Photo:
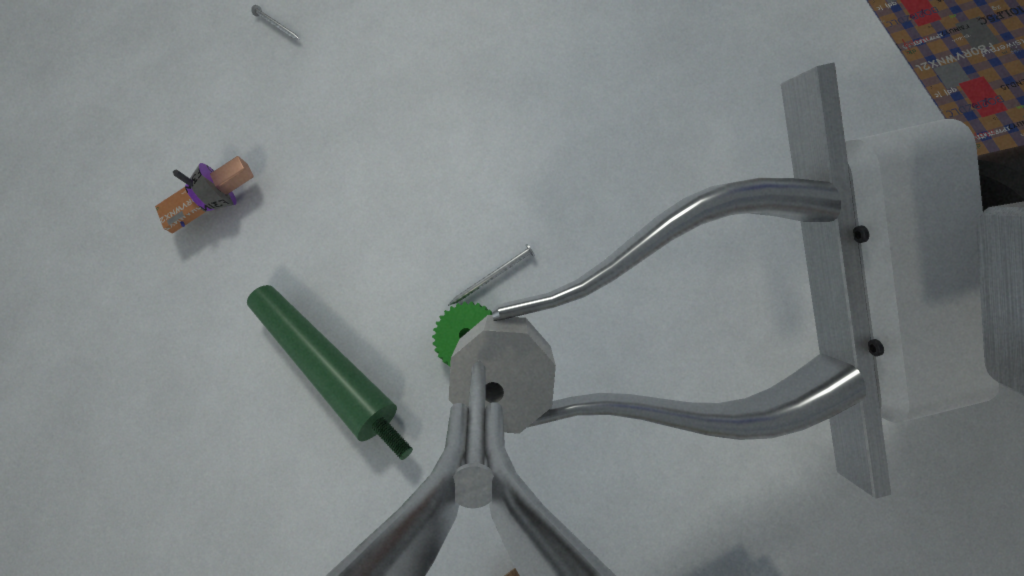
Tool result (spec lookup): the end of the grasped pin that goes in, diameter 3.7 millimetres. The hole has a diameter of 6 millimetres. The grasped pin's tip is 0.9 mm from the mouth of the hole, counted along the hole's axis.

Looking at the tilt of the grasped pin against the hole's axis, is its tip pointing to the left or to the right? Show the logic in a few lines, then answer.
Tip at (478, 361)
50 mm back along its center line: (474, 469)
If it were straight, that would be at (457, 441)
The difference has a component of 21.2 px to the right
At about 5.69 px/mm, that's 21.2 / 5.69 = 3.7 mm
Its rear end leans asin(3.7 / 50) = 4° that way, so its tip points to the left
So: left

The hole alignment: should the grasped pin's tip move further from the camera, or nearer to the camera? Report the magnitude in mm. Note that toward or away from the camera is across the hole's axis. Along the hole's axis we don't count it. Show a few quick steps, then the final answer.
Tip at (478, 361), hole at (492, 392)
Gap along the axis ≈ 0.9 mm
Pushed straight in, it lands at (479, 360)
Its miss has a component of 29.3 px nearer to the camera
Scale that way ≈ 3.52 px/mm
Offset = 29.3 / 3.52 = 8.3 mm
So: 8.3 mm further

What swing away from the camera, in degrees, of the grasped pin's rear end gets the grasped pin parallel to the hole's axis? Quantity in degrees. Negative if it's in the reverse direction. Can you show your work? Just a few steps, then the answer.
If it were straight, the grasped pin would be seen about 17° from end-on
It's seen about 22° from end-on
Its rear end leans 22 - 17 = 5° further from the camera, so its tip points nearer to the camera
So: -5

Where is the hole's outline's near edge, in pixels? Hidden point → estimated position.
(494, 382)

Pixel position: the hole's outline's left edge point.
(482, 390)

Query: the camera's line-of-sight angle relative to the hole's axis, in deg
20

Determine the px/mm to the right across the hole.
3.6

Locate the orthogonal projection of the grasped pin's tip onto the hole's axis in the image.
(492, 393)

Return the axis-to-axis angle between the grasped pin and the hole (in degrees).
7
